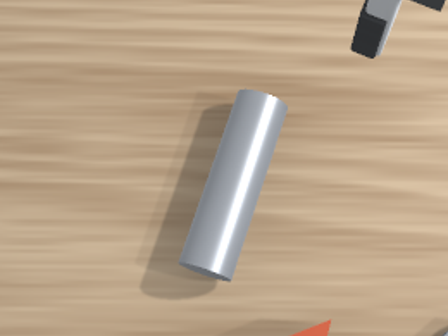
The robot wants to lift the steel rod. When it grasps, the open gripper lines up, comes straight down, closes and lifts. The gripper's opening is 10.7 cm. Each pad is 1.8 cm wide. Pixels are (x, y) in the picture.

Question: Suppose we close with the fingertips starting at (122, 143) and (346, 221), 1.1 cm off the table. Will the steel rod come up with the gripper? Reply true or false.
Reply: true
